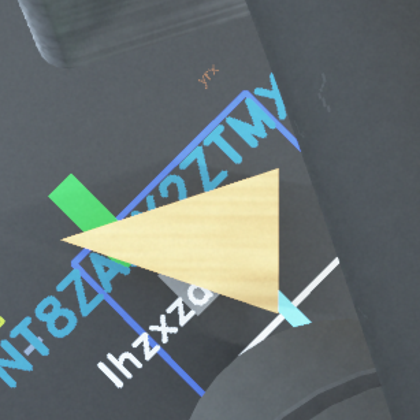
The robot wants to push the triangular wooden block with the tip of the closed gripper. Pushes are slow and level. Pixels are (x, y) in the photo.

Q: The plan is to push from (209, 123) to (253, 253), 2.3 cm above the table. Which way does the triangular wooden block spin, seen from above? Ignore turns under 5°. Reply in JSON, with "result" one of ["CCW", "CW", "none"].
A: {"result": "CW"}
